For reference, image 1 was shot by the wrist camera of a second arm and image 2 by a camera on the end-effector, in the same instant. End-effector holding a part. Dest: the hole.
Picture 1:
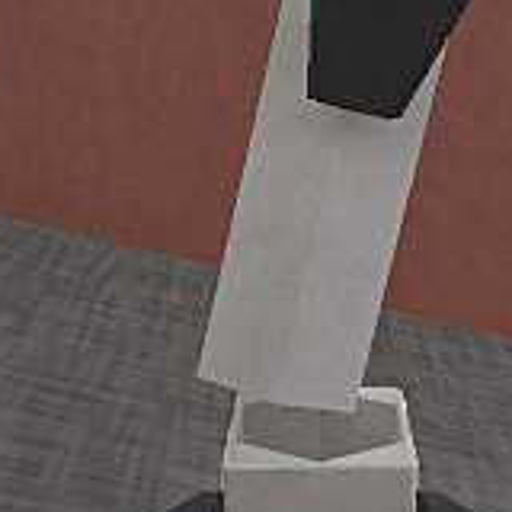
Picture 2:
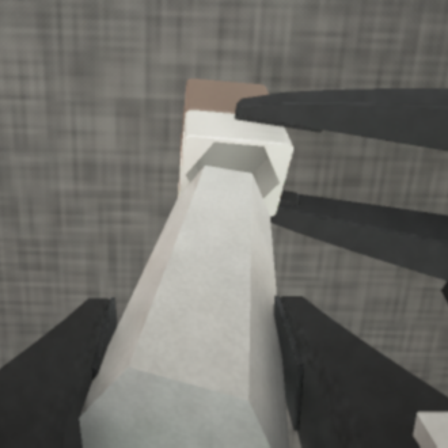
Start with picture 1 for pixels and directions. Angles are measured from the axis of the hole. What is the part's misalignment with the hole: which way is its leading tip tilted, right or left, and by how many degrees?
Left, 14 degrees

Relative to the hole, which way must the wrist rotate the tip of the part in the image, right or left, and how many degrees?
Right, 14 degrees

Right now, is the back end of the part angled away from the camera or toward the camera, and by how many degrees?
Away from the camera, 11 degrees

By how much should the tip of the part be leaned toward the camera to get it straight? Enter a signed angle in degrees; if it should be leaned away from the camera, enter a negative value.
-11°

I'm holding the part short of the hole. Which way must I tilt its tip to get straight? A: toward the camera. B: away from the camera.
B

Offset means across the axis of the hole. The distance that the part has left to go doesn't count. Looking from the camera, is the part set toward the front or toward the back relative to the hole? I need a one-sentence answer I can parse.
It is set toward the back.

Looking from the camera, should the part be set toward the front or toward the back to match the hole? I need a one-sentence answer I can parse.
It should be set toward the front.

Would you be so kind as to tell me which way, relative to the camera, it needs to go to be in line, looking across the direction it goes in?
Toward the camera

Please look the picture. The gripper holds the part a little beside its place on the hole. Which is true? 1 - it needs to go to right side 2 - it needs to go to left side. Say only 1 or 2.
1

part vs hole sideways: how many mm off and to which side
7.1 mm, left
